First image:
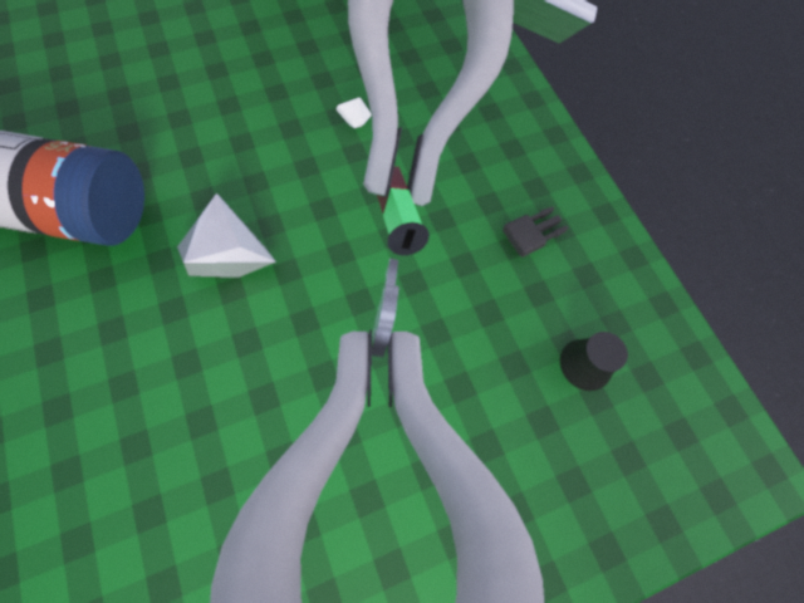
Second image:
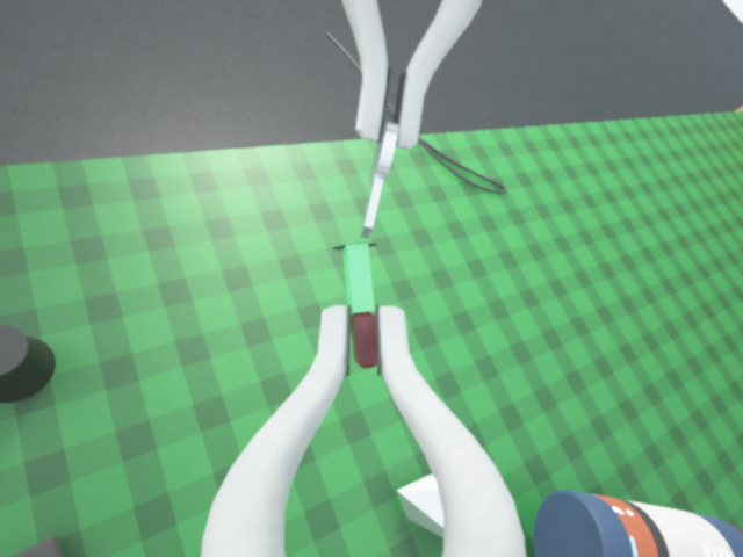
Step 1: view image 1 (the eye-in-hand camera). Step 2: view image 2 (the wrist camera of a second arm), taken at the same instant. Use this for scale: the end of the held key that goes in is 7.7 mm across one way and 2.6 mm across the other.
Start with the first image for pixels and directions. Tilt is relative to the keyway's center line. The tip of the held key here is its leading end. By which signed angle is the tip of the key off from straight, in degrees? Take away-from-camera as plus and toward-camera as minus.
+11°

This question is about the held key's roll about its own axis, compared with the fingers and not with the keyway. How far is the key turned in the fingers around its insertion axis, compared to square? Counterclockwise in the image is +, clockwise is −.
-11°

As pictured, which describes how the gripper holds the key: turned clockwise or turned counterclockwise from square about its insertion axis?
It's held turned clockwise from square.

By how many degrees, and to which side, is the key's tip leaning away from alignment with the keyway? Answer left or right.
14 degrees, right

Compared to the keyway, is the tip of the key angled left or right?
Right.

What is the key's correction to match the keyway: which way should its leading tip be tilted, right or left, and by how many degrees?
Left, 14 degrees

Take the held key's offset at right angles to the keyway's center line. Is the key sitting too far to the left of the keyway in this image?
Yes

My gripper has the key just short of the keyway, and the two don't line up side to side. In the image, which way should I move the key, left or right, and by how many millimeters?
Right, 7.2 mm

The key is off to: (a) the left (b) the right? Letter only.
a

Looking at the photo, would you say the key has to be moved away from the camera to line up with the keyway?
No

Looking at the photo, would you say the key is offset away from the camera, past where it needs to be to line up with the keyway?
Yes
